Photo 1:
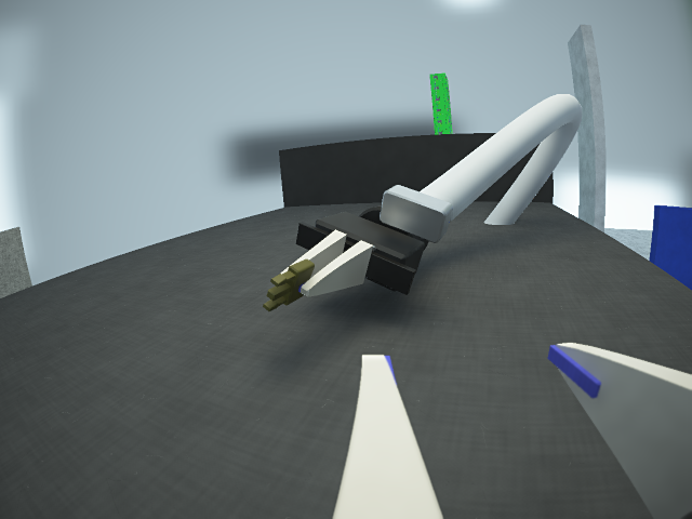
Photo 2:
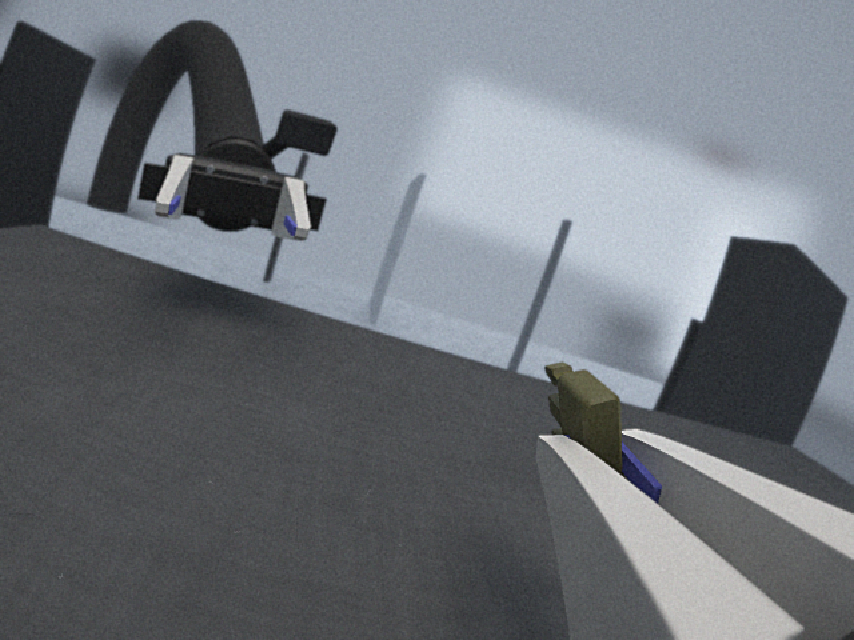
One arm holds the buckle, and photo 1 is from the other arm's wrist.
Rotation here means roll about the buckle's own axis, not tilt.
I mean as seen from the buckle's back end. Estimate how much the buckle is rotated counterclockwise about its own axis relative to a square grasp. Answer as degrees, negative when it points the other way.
11
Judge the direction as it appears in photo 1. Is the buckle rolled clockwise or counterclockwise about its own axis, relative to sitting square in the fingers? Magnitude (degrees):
Clockwise, 11°
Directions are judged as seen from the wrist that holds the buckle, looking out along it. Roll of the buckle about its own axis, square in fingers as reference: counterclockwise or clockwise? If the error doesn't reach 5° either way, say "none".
Counterclockwise
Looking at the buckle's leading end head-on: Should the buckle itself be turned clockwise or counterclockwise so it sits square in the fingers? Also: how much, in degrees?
Counterclockwise, 11°
